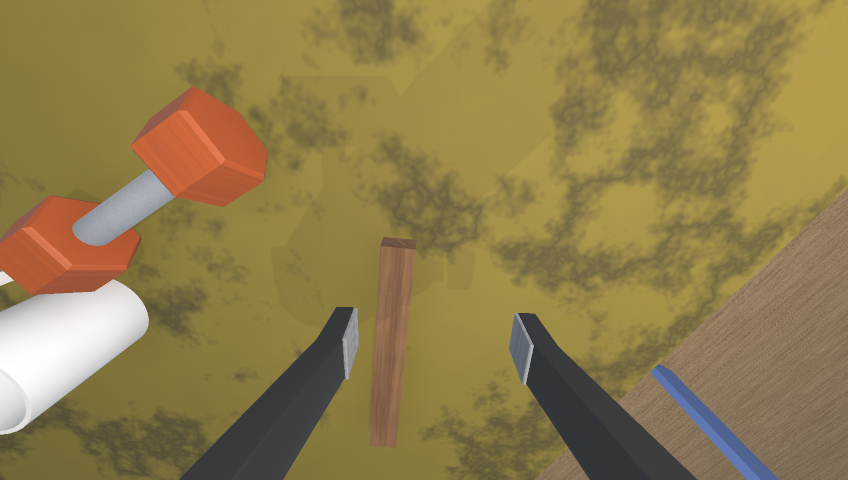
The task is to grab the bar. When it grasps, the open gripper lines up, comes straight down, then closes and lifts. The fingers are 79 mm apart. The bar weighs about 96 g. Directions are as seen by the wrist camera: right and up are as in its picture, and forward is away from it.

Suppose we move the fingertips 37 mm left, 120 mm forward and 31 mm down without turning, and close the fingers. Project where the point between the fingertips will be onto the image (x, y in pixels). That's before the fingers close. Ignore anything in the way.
[388, 325]

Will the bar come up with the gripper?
No.
